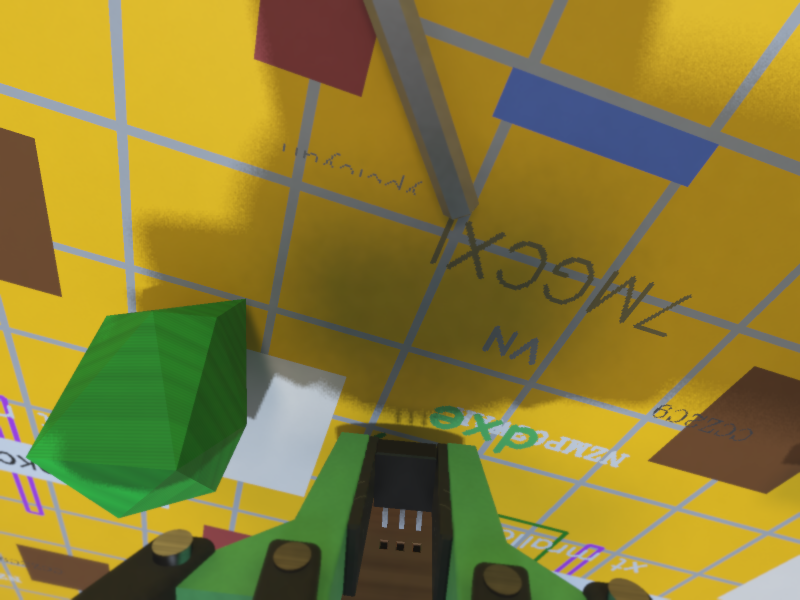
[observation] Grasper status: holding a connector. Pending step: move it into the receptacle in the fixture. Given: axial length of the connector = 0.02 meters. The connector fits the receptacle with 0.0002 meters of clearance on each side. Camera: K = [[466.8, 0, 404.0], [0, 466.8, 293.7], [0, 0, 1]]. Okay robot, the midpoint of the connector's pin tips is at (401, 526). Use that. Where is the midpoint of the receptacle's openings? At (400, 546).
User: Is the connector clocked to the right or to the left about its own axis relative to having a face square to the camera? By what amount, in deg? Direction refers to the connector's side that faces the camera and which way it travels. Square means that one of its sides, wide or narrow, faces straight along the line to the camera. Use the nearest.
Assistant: 1° left

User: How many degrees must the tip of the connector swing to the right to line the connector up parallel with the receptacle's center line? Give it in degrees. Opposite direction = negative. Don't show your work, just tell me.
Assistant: 1

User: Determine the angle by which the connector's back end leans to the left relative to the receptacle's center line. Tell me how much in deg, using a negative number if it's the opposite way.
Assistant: -1

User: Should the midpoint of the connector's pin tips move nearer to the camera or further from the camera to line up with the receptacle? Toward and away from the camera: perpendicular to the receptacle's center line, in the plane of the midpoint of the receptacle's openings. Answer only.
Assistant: nearer

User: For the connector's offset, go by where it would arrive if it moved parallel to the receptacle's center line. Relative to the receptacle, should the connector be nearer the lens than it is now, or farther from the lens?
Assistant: Nearer

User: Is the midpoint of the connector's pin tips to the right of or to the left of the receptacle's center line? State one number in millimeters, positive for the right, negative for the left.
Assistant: 0.1

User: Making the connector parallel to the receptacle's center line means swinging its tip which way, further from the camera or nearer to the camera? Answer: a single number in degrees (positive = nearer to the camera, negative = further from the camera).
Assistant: -16

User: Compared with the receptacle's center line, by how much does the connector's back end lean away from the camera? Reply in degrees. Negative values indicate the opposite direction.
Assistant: 16

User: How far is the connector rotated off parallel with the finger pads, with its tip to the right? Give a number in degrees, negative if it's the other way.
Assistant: 1

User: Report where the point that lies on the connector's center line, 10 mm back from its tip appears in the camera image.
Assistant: (404, 488)

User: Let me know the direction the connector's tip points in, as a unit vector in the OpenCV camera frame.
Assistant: [-0.05, 0.94, 0.35]

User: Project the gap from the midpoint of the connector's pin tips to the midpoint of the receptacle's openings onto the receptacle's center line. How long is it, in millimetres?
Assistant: 5.3 mm

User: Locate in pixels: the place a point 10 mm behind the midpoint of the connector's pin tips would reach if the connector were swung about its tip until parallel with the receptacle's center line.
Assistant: (402, 501)

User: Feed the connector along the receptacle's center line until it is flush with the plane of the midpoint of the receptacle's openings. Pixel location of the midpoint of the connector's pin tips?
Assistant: (401, 539)

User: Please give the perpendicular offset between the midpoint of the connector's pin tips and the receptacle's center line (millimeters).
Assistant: 1.5
